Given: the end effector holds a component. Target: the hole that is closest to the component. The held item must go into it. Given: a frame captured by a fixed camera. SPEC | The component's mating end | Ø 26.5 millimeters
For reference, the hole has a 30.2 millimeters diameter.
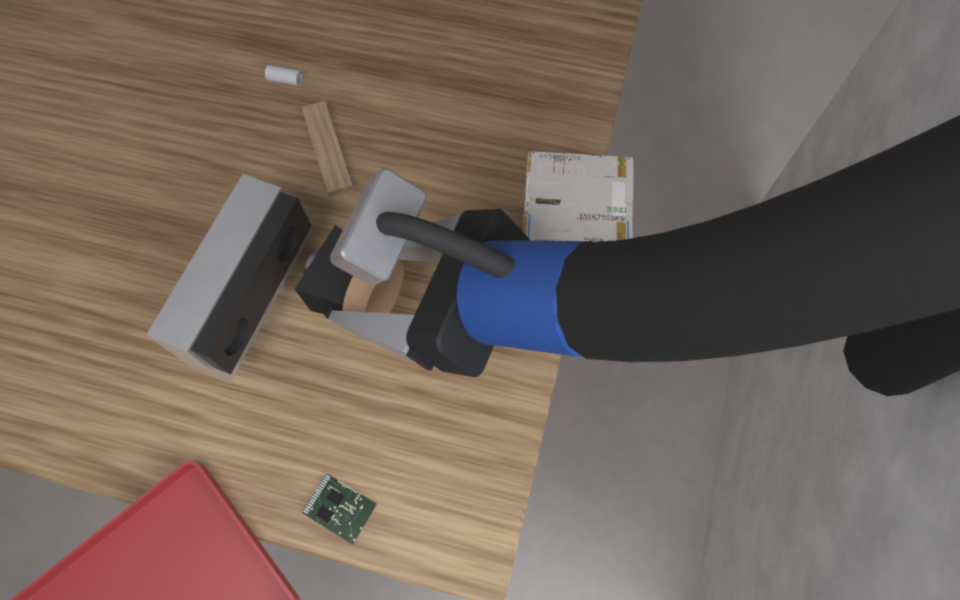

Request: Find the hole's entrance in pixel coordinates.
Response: [287, 244]
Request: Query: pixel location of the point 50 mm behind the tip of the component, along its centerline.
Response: [369, 290]
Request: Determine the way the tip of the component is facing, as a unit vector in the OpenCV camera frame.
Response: [-0.89, -0.39, 0.21]
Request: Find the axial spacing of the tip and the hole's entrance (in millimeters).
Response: 27 mm
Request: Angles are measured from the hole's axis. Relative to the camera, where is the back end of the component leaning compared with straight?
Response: Toward the camera
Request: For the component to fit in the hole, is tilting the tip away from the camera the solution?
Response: No
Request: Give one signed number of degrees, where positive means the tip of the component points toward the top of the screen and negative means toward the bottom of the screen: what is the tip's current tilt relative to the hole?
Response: 4
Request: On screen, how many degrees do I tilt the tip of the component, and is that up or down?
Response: 4°, down
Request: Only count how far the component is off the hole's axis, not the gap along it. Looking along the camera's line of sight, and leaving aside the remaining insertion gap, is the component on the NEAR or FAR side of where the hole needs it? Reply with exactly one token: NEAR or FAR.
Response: NEAR
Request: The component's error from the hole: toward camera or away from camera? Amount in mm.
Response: Toward camera, 3 mm.
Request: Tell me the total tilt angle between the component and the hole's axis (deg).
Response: 5°
